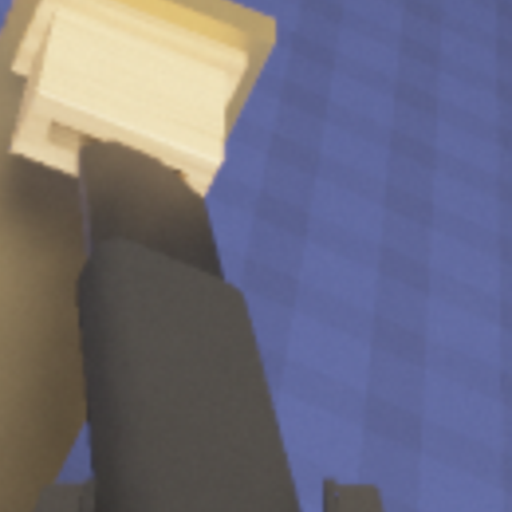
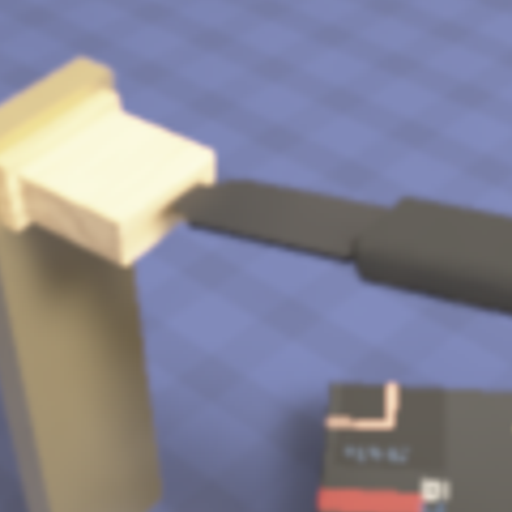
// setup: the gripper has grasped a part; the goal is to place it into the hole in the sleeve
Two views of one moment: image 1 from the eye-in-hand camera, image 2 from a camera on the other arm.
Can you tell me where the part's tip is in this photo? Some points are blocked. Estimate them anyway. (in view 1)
(136, 151)

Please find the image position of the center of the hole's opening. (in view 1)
(115, 157)

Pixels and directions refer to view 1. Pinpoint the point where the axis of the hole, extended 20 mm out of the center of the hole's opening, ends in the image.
(103, 244)

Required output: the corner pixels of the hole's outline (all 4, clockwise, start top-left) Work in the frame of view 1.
(52, 120), (188, 173), (178, 194), (42, 141)

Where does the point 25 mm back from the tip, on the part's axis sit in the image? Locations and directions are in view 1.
(151, 234)

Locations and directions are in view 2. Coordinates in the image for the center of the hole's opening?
(170, 208)

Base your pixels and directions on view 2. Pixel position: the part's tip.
(180, 194)

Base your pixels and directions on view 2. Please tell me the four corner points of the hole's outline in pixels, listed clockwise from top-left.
(134, 227), (203, 176), (204, 191), (136, 242)

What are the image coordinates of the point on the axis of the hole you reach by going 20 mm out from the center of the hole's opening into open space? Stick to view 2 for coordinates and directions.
(262, 250)

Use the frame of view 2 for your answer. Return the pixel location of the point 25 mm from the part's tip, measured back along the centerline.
(301, 220)

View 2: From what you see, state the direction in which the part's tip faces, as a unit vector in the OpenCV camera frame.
[-0.83, -0.21, 0.52]

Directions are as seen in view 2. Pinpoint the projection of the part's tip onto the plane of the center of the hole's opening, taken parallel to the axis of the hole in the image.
(176, 192)

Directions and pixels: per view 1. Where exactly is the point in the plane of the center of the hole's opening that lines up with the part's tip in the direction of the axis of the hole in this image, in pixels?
(136, 148)

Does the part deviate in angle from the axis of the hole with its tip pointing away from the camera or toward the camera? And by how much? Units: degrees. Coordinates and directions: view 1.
away, 9°

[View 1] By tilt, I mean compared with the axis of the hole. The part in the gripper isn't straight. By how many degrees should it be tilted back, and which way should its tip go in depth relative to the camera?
9°, tip toward the camera

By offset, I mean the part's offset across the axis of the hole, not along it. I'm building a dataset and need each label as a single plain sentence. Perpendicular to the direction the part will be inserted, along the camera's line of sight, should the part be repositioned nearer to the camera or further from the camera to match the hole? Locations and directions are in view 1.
It should be repositioned further from the camera.

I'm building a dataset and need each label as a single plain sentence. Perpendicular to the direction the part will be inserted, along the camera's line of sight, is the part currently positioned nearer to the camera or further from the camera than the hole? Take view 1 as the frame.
It is positioned nearer to the camera.

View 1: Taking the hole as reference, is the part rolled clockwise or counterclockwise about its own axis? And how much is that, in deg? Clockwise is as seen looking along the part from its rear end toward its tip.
clockwise, 4°

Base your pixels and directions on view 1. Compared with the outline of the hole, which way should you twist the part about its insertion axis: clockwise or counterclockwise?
Twist it counterclockwise.

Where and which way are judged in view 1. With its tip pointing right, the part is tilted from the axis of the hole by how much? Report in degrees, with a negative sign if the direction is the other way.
-6

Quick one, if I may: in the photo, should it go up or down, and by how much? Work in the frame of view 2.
Down, 2.9 mm

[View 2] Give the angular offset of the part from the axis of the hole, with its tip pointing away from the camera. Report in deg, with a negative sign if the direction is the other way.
5
